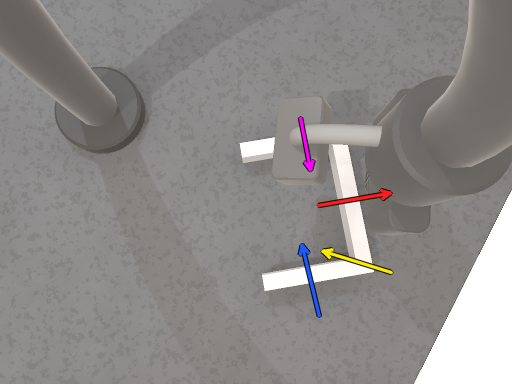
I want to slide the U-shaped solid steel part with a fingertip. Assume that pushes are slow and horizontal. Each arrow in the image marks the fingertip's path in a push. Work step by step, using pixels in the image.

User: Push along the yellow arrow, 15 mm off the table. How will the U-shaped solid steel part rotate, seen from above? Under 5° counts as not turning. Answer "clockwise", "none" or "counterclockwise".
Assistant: Center of mass: [319, 204]
Path: [391, 272] to [323, 251]
Looking along the push, its line passes 44 mm left of the center of mass.
Pushing on the left turns it clockwise.
Answer: clockwise
